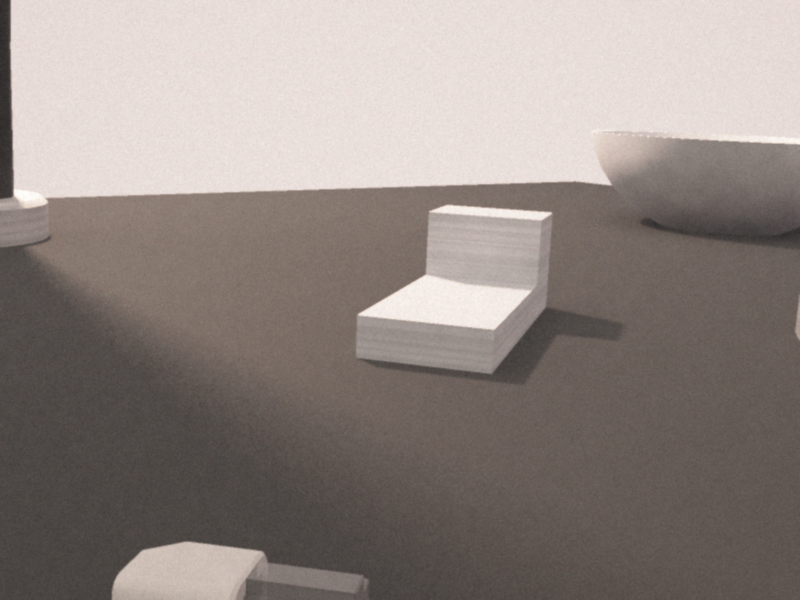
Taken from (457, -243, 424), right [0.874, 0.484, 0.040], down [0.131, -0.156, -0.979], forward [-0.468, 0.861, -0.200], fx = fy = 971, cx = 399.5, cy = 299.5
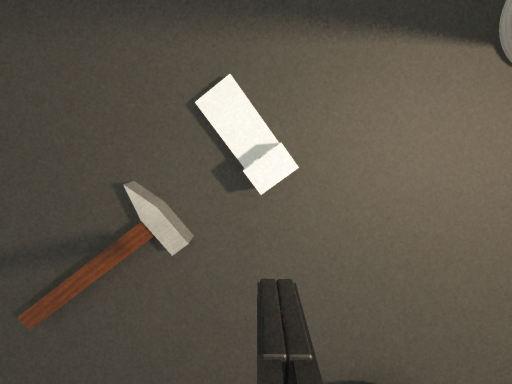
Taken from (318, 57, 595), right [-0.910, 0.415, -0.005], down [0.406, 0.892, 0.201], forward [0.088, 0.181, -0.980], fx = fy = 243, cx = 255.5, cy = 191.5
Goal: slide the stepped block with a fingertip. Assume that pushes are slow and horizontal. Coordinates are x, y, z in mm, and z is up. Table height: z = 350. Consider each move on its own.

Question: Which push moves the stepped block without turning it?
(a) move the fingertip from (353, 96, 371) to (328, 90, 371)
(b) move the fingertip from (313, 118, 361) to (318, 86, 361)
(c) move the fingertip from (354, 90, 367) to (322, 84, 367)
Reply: (b)

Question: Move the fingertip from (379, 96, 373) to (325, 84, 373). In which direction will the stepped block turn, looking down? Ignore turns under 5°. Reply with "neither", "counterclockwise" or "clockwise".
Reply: counterclockwise

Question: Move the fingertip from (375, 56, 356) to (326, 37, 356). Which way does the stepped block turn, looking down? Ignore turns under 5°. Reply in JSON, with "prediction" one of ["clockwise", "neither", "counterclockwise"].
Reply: {"prediction": "clockwise"}

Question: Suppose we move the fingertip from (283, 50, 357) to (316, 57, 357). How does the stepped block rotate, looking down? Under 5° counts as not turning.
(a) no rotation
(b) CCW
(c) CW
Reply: a

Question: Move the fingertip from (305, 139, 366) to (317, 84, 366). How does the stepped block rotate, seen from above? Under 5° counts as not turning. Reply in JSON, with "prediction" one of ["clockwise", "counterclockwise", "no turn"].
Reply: {"prediction": "no turn"}

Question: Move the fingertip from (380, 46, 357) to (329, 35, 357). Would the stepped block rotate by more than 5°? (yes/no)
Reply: yes
